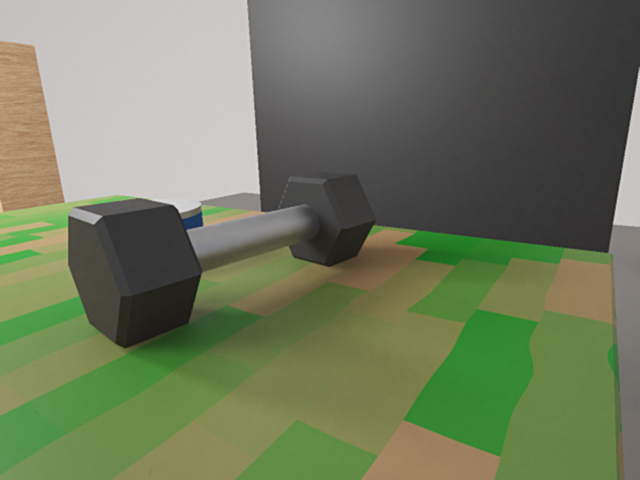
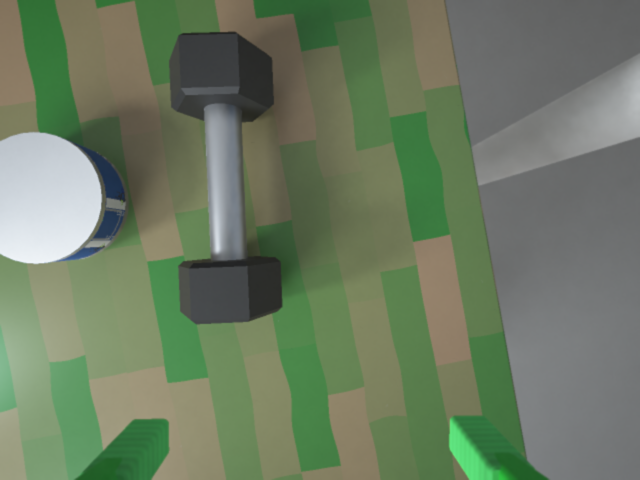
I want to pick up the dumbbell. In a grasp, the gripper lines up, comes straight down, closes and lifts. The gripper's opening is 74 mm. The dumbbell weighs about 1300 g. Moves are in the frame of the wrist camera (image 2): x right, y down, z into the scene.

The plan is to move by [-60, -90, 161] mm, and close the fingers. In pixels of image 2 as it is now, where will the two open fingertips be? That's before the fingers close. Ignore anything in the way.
[180, 185] and [285, 186]

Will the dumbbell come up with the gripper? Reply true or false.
true

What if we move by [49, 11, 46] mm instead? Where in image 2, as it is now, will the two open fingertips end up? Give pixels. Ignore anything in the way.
[343, 400] and [530, 399]

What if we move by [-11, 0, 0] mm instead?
[128, 436] and [408, 433]

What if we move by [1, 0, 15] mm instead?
[194, 410] and [436, 407]
